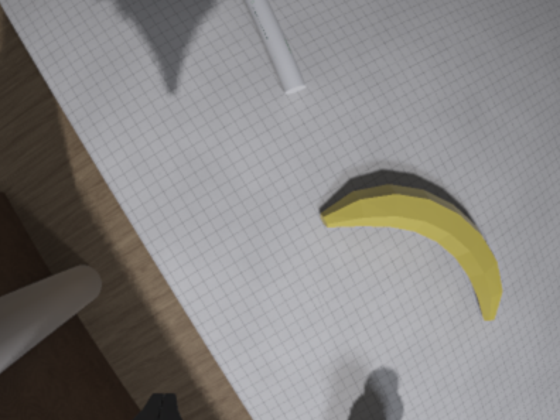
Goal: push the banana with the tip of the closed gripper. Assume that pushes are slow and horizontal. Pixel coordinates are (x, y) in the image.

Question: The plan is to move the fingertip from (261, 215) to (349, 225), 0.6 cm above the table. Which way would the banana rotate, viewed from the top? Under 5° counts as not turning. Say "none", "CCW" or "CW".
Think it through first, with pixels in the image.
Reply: In the image, it goes mostly right.
The center of mass is at (438, 235).
The push's line passes through the center of mass.
Pushing right, through the center of mass, slides it with almost no turn.
Answer: none
